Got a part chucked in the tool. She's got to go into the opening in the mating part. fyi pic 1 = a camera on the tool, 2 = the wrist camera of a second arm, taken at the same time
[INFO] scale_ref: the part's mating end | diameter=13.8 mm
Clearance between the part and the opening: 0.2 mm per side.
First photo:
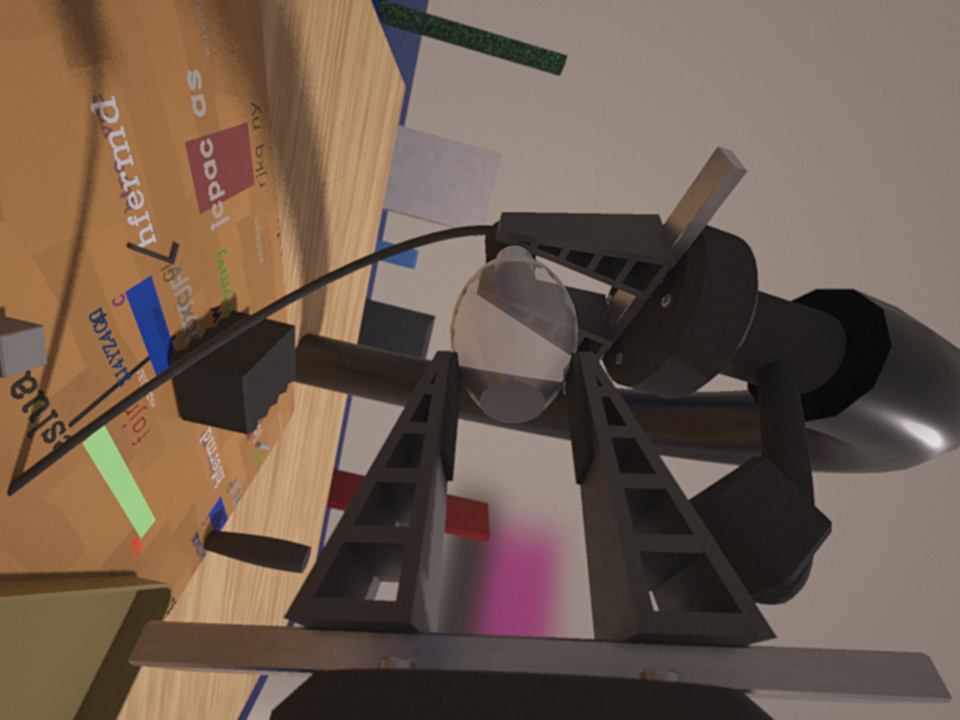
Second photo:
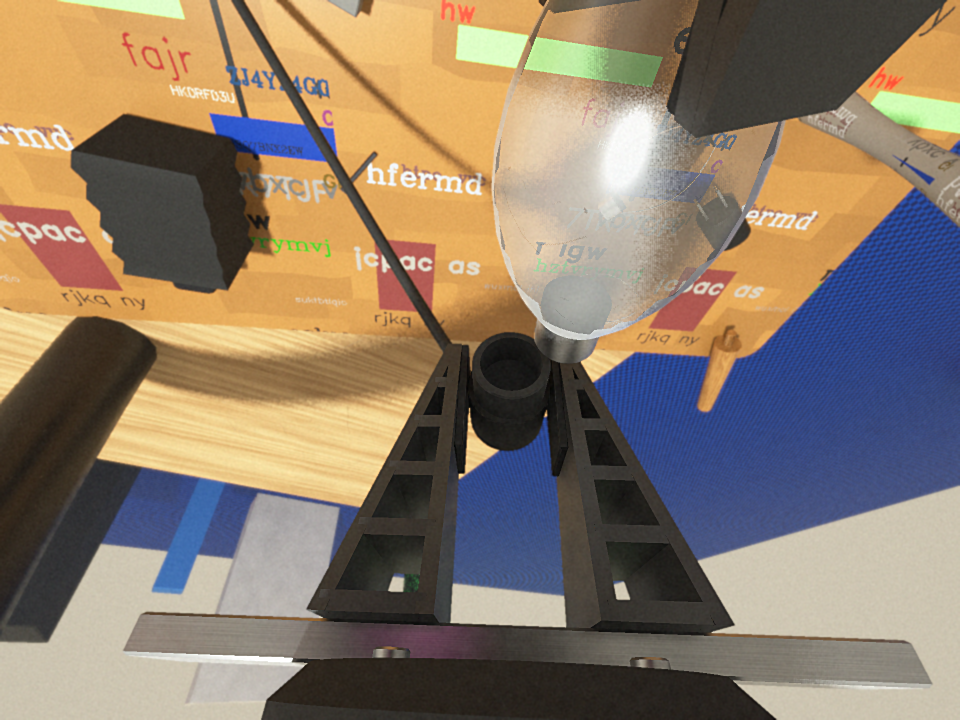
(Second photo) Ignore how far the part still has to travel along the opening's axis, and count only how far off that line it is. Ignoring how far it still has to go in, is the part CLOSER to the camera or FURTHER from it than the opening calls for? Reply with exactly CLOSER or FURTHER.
FURTHER
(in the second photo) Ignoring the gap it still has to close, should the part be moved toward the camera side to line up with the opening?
Yes
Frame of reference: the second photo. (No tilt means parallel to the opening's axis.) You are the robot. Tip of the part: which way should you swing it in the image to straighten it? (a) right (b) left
a
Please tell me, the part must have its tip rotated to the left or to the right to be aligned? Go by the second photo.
To the right.
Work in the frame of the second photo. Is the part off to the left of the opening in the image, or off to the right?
It's off to the right.
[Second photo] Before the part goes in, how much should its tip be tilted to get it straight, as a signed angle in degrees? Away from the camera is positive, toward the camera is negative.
+7°
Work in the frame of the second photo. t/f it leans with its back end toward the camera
false
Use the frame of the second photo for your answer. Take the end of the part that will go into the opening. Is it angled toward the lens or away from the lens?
Toward the lens
